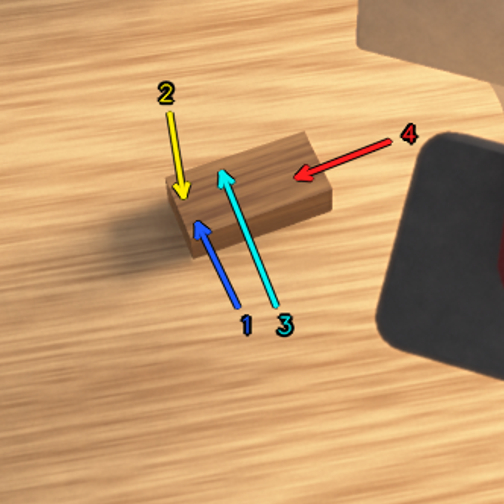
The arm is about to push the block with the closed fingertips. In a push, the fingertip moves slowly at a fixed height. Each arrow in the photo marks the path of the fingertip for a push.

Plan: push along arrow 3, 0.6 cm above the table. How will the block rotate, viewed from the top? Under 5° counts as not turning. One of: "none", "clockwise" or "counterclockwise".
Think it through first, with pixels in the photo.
The push goes from (275, 305) to (221, 172).
In the photo, it goes mostly up.
The center of mass is at (249, 194).
The push's line passes left of the center of mass.
Pushing up, left of the center of mass, turns it clockwise.
Answer: clockwise
